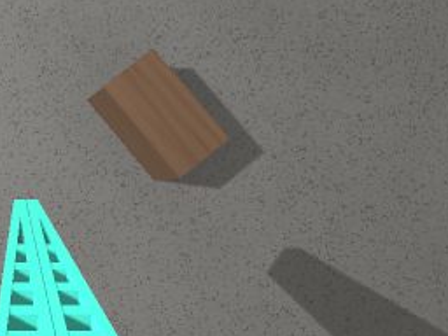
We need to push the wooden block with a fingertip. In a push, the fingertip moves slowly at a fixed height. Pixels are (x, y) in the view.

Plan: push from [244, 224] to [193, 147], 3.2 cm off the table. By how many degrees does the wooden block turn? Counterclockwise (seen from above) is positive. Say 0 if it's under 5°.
0
